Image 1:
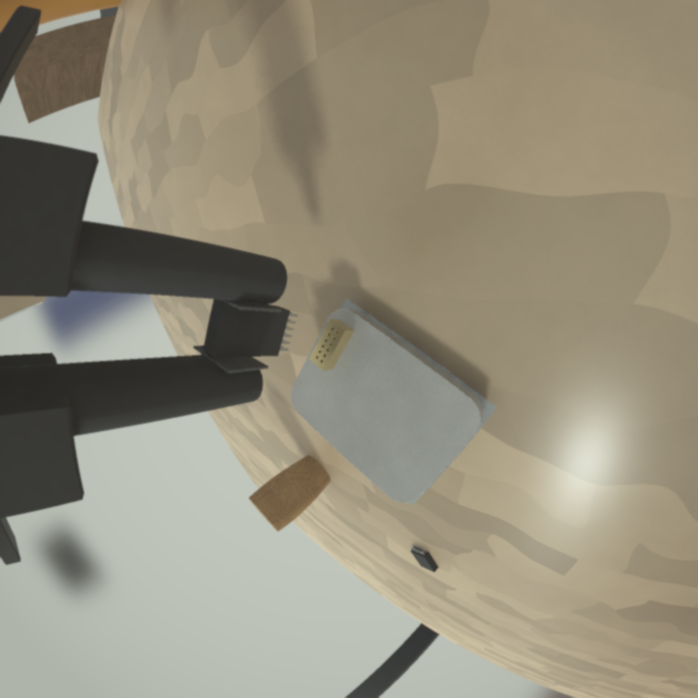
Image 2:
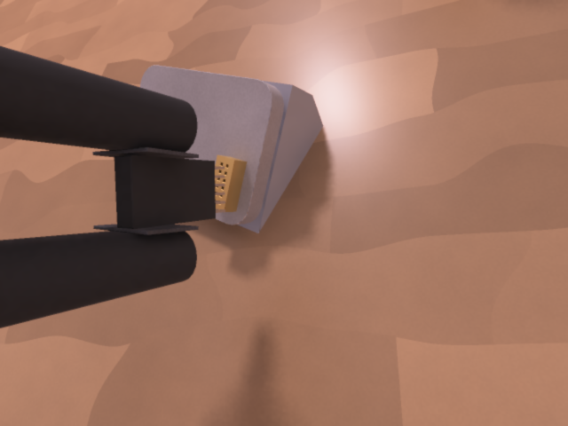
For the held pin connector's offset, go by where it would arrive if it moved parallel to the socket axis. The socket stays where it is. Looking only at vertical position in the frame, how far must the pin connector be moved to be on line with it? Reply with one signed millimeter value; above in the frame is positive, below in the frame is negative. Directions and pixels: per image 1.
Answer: -5.4 mm
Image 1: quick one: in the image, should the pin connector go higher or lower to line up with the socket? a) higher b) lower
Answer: b
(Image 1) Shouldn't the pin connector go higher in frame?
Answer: No
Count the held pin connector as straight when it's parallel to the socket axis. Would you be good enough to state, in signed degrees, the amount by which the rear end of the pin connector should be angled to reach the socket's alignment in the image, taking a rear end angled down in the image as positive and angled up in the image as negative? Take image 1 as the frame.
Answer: +3°
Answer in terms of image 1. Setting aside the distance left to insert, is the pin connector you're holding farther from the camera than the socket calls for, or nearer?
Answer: Farther
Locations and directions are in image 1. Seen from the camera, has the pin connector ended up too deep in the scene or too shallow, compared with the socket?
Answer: Too deep
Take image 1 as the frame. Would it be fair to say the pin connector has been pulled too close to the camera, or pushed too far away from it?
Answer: pushed
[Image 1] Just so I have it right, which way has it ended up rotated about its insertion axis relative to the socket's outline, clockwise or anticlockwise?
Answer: Anticlockwise
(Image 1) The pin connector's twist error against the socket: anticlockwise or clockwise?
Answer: The twist error is anticlockwise.
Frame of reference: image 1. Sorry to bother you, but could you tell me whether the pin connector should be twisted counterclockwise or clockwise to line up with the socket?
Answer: Clockwise
